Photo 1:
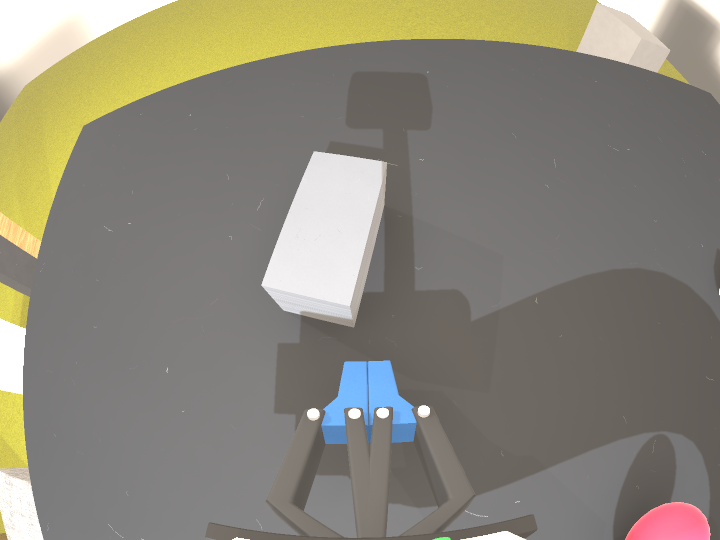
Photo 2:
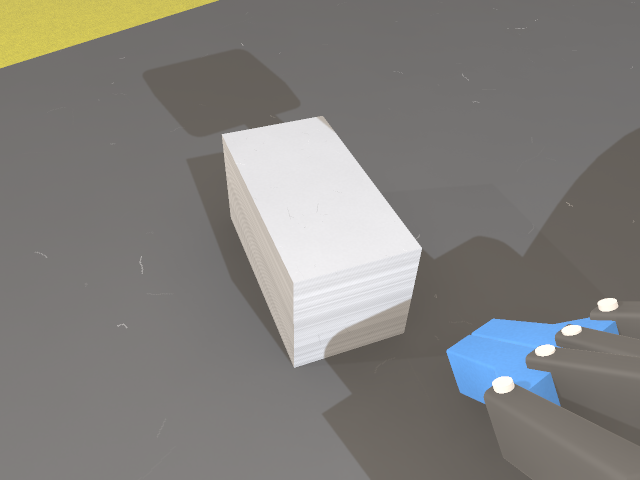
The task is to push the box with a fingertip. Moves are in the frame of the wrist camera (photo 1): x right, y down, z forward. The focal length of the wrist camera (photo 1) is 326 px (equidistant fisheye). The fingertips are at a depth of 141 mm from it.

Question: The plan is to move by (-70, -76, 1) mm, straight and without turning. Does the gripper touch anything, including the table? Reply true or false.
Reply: true

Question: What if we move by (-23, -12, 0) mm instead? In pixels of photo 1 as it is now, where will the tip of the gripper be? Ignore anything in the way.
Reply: (315, 345)

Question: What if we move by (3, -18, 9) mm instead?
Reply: (372, 328)
